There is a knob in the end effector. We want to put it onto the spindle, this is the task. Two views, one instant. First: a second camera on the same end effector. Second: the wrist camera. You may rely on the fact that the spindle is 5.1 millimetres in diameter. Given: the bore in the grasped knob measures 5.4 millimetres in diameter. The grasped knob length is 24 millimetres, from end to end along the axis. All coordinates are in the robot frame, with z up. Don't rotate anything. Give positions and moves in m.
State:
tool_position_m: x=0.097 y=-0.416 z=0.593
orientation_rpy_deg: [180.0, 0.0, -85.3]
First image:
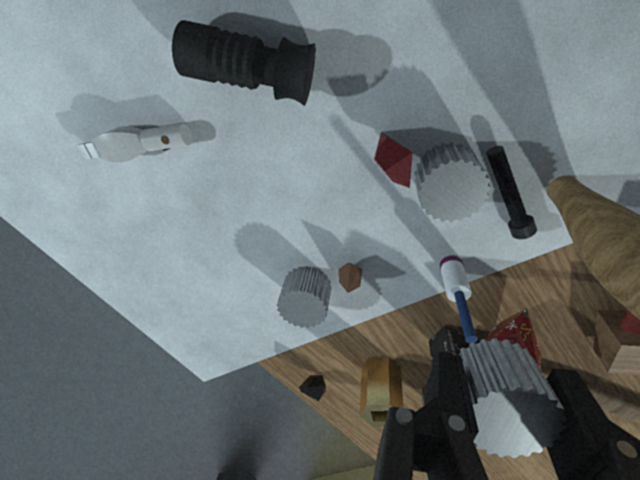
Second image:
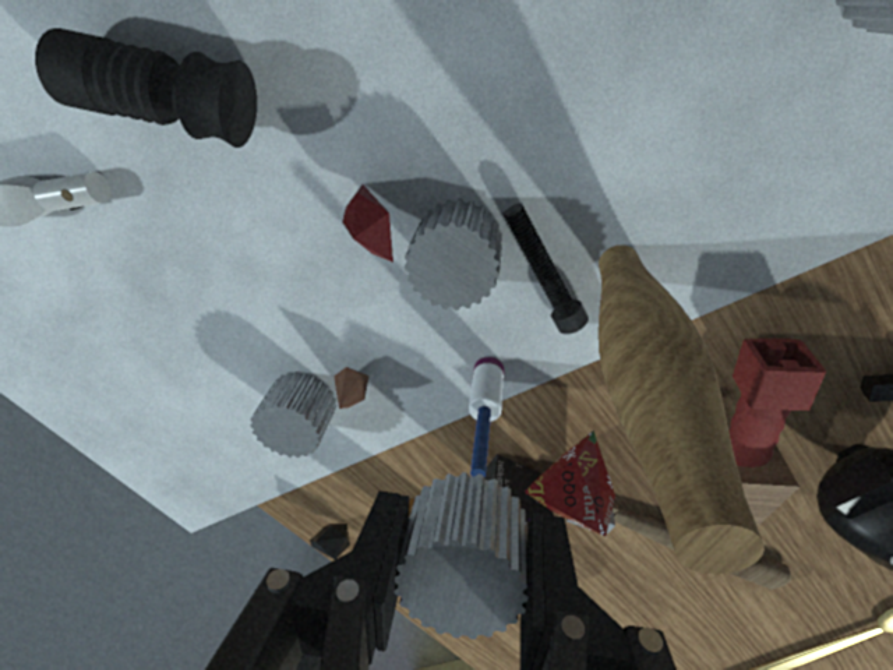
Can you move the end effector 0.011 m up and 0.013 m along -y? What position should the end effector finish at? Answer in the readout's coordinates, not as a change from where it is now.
x=0.097 y=-0.429 z=0.604

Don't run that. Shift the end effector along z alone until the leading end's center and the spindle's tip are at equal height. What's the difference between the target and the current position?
x=0.000 y=0.000 z=-0.026
